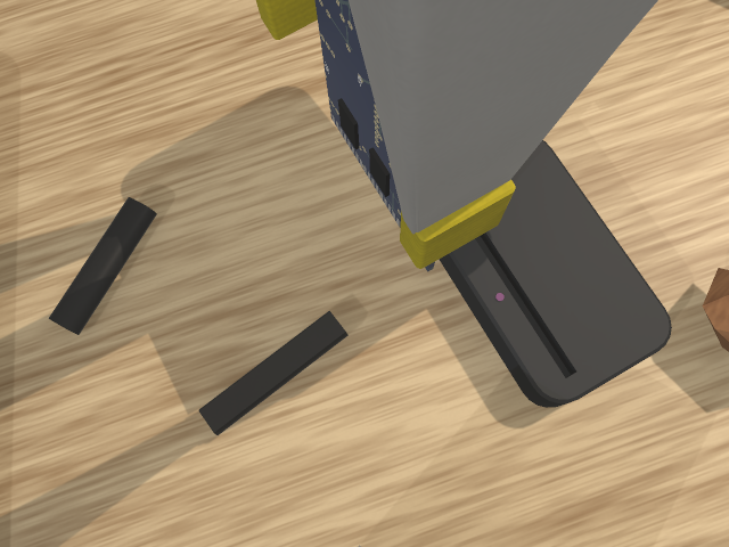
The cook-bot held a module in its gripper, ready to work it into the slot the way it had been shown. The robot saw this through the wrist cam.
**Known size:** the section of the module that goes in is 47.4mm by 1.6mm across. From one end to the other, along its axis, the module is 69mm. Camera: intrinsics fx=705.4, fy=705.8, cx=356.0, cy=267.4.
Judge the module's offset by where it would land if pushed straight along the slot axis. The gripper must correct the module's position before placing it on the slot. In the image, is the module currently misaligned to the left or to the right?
To the left

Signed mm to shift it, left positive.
-38.2 mm

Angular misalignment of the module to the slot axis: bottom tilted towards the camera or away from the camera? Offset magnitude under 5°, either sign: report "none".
none

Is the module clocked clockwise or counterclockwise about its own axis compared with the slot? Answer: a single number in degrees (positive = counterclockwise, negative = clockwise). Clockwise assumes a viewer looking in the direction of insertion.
0.2

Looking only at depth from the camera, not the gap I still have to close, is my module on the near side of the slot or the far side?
It's on the far side.

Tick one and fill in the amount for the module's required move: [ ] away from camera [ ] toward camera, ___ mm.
Toward camera, 13.5 mm

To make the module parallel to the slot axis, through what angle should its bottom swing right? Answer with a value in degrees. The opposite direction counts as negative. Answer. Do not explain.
0.4

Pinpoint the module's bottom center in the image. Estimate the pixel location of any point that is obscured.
[380, 191]

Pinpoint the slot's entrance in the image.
[514, 288]

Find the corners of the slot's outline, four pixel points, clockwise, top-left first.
[456, 210], [467, 204], [577, 371], [565, 378]

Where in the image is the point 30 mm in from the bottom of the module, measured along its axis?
[380, 137]

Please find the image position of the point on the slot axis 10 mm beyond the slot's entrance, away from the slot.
[522, 278]

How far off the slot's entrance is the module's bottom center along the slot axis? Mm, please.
5.9 mm

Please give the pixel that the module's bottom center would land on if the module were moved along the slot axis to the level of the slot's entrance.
[380, 199]
